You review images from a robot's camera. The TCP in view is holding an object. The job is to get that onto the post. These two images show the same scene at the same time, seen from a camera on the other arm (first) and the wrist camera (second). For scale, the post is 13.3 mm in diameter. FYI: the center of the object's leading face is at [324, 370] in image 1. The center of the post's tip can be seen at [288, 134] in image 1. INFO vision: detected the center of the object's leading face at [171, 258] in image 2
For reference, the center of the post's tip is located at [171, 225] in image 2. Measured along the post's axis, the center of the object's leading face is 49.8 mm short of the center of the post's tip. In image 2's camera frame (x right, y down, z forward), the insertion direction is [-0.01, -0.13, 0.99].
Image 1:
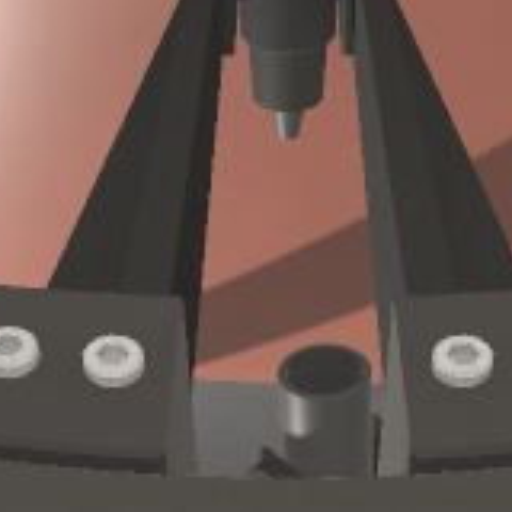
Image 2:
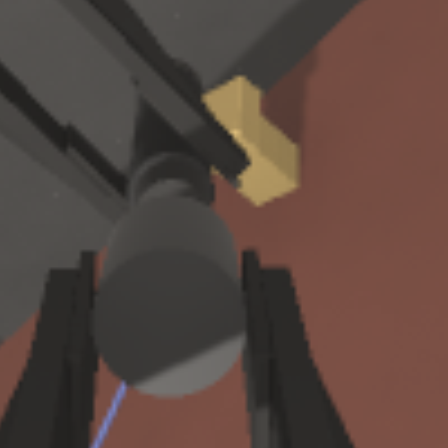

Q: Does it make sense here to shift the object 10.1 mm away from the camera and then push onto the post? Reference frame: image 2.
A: No. Tilt the object's rear end 5° away from the camera, pivoting on its leading end. Then make that move, and push it straight on.
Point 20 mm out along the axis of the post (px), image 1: [288, 226]
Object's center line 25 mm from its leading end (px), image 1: [328, 459]
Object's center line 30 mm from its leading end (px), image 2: [169, 317]
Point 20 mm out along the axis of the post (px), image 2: [172, 261]
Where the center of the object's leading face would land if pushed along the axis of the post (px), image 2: [170, 167]
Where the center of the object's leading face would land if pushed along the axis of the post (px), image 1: [328, 156]

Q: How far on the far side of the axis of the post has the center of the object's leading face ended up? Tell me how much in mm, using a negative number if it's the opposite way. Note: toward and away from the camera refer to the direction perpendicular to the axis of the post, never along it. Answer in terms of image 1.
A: -7.4

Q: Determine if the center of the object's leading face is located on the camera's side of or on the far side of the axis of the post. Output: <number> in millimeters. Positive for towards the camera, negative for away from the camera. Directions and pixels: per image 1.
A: 7.4
